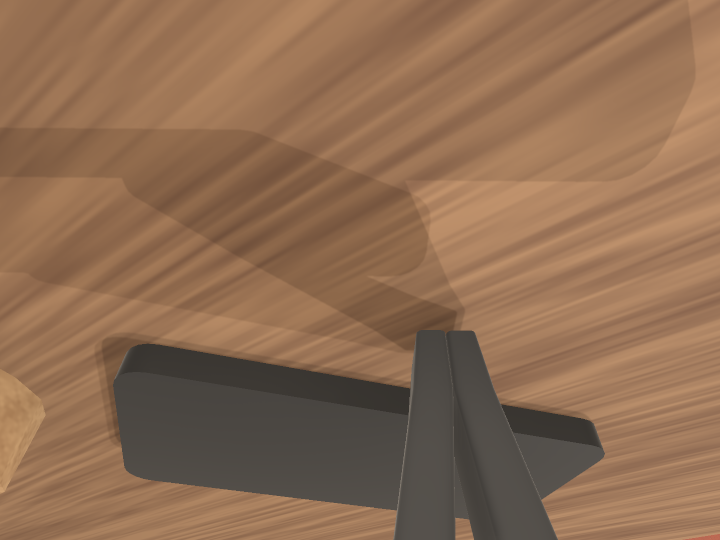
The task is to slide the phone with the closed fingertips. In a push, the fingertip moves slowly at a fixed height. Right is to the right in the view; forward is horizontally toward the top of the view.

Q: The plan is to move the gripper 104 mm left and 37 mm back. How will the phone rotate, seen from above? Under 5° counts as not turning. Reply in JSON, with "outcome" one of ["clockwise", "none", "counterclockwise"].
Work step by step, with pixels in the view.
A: The push goes from [442, 352] to [119, 414].
In the view, it goes mostly left.
The center of mass is at [355, 451].
The push's line passes above the center of mass.
Pushing left, above the center of mass, turns it counterclockwise.
Answer: {"outcome": "counterclockwise"}

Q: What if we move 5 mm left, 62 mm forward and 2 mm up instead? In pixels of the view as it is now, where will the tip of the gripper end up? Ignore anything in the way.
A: [456, 157]

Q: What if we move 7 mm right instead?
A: [465, 352]

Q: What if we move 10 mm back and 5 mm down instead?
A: [436, 360]
